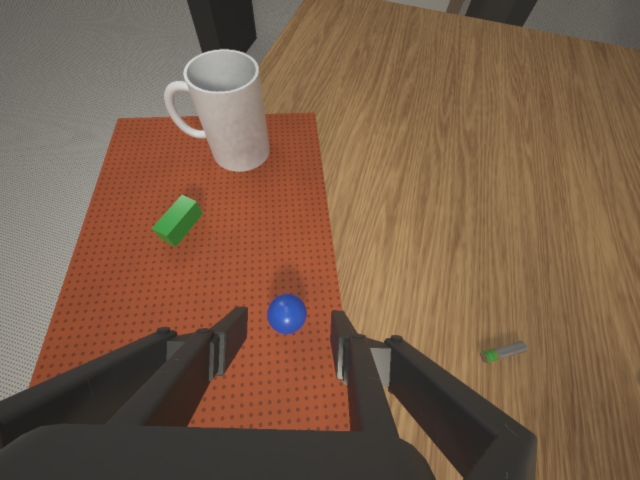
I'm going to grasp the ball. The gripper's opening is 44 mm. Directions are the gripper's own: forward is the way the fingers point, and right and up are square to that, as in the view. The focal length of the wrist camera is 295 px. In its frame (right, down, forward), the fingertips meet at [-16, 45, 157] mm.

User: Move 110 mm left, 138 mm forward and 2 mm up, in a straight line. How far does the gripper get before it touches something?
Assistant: All the way
